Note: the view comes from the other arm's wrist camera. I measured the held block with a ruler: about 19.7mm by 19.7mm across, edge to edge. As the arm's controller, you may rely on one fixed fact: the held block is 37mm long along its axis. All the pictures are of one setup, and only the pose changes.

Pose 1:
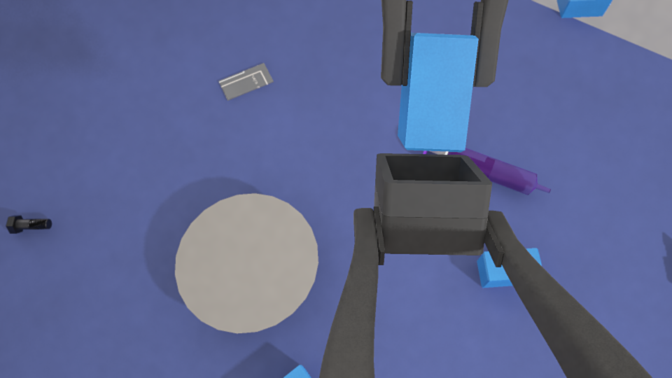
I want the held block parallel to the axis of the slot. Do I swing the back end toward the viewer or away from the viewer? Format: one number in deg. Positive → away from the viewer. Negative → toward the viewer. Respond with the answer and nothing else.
-2

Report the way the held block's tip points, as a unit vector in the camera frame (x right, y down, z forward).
[-0.04, 0.95, 0.30]

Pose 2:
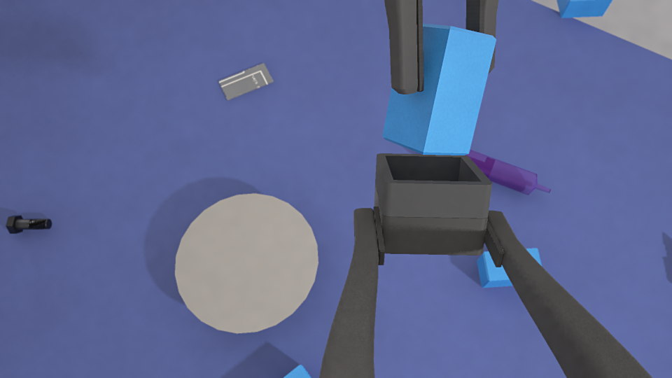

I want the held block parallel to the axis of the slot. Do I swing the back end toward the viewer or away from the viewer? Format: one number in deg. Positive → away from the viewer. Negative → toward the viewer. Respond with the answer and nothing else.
-5

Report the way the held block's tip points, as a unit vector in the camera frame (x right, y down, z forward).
[-0.16, 0.95, 0.27]

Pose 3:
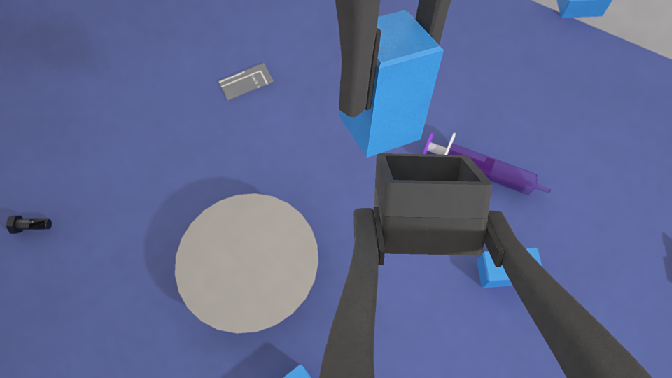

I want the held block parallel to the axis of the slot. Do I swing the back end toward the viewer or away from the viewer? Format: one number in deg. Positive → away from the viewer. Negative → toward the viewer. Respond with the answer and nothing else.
32

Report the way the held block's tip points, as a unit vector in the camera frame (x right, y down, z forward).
[-0.04, 0.61, 0.79]
